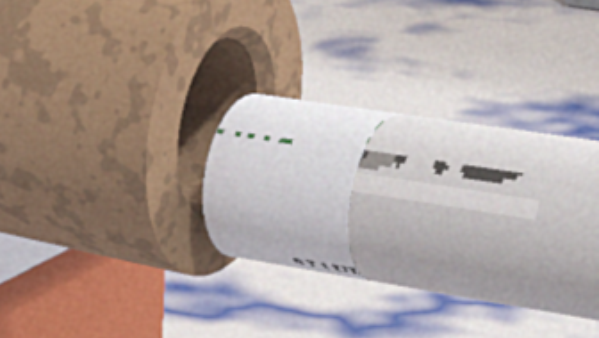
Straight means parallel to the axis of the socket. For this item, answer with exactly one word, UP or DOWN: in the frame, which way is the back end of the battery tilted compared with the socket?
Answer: UP
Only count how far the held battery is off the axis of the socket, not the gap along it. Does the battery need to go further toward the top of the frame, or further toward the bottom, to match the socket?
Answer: Further toward the top
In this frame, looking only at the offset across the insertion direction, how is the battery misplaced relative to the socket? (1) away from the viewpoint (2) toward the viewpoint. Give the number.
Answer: 1
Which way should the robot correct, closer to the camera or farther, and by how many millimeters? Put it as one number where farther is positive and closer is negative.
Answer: -2 mm
